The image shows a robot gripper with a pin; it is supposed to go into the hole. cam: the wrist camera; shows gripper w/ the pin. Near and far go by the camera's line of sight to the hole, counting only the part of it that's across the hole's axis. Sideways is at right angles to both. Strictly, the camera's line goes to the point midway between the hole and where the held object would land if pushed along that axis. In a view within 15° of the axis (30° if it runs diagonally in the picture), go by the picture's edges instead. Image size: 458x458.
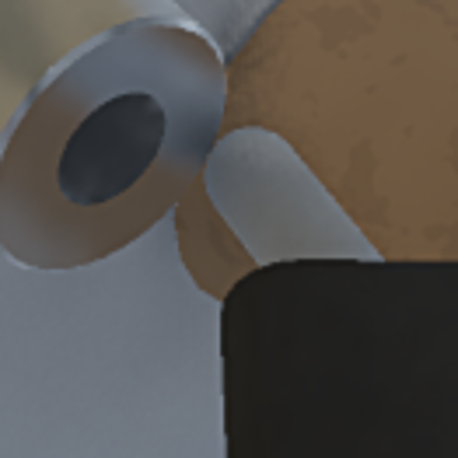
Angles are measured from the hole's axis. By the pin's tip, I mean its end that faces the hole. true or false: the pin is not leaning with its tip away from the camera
false
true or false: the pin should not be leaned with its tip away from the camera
true
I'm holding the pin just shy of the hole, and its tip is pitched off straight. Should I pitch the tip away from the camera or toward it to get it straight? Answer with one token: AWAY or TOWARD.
TOWARD
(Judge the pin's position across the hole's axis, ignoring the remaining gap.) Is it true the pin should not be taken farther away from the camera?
Yes
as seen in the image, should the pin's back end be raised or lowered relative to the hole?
it should be raised.
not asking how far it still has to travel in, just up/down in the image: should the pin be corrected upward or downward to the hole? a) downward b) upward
a
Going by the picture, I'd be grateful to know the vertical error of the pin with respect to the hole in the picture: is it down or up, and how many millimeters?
Up, 4.8 mm
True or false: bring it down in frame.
True
